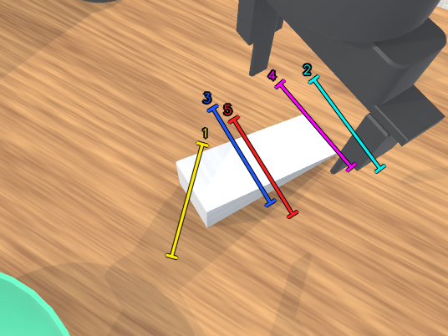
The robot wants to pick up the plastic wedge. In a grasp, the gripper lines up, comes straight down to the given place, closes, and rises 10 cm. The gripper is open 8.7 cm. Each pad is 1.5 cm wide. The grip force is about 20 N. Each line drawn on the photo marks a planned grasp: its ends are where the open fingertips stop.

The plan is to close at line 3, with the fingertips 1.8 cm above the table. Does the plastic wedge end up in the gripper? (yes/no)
yes
